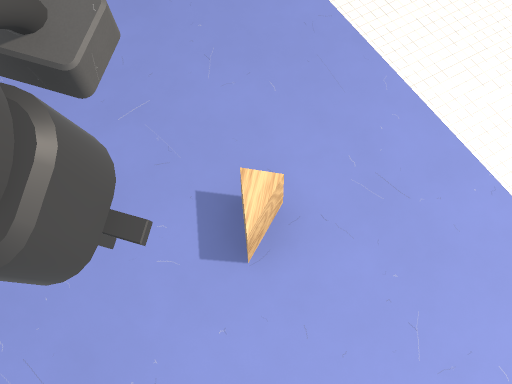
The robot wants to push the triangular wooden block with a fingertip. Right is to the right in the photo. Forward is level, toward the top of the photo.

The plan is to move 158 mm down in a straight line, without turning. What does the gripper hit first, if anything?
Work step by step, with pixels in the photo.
Path of the gripper's tip: (108, 229) to (150, 346)
Height above the table: 168 mm to 11 mm
Nothing is in the way.
Answer: Nothing
